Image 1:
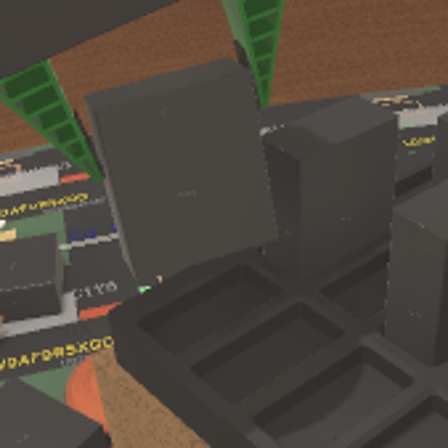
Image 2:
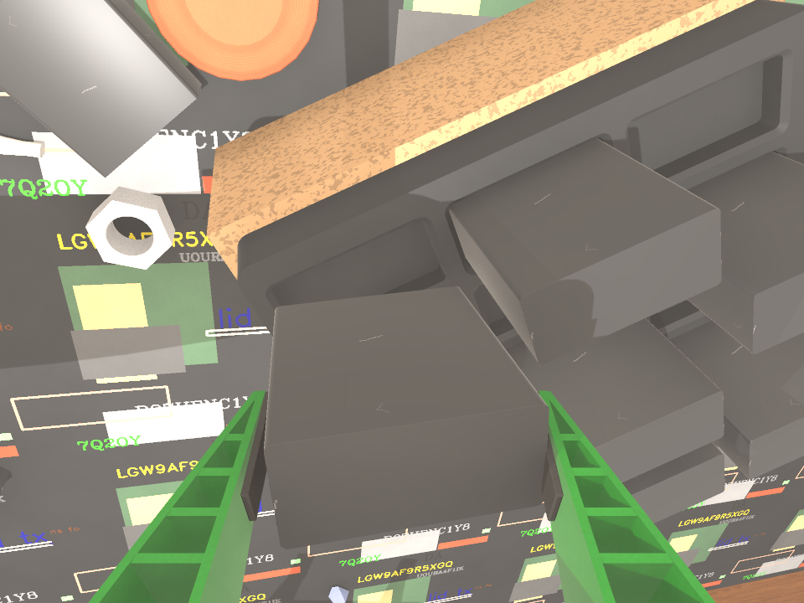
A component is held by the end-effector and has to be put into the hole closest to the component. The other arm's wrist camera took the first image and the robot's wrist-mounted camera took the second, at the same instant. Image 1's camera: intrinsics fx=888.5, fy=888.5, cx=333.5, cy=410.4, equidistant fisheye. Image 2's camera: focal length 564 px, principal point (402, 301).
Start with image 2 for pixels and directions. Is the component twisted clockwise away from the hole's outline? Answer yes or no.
Yes
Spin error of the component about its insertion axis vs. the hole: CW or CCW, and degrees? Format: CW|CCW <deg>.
CW 20
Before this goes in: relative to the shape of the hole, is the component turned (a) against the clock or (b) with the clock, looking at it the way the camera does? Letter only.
b
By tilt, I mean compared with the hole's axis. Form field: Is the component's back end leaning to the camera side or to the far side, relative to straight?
The back end leans 11° to the camera side.
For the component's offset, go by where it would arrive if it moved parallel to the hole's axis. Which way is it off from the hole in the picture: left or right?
Left
